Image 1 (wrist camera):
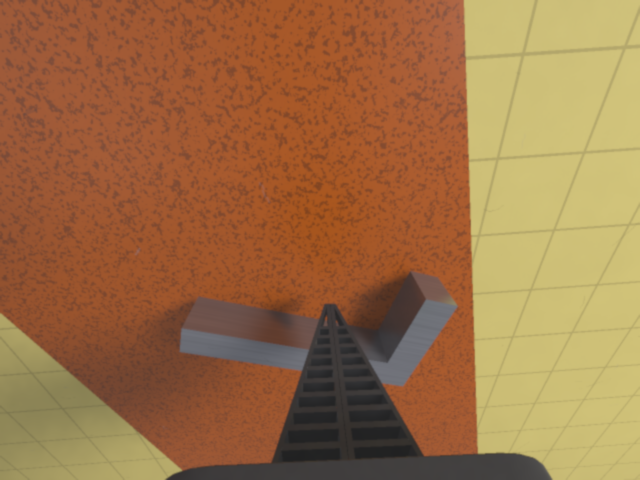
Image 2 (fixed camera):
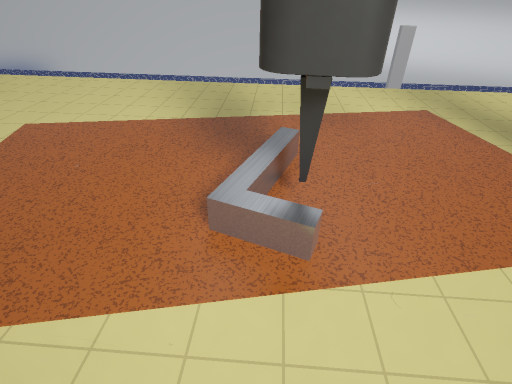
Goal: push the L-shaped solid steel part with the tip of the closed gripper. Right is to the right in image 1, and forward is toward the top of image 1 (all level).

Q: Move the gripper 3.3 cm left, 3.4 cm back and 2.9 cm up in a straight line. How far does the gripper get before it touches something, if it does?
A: All the way
